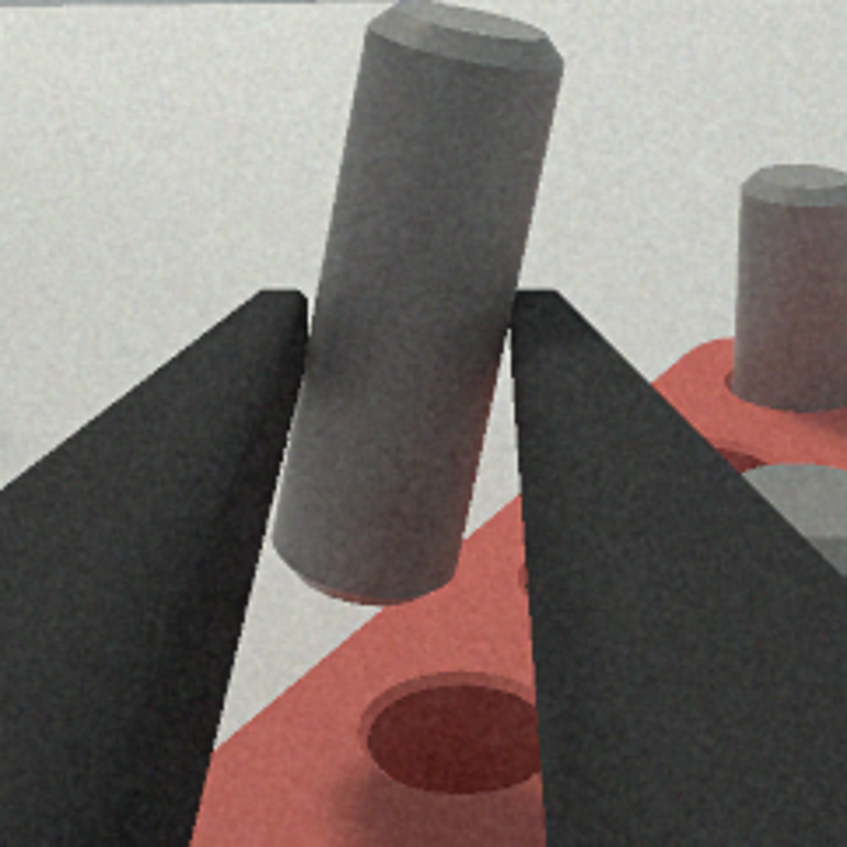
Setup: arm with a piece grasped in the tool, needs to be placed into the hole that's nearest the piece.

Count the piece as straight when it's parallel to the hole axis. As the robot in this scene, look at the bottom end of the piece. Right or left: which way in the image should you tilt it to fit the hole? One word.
right
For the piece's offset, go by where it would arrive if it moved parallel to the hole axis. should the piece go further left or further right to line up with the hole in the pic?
further right
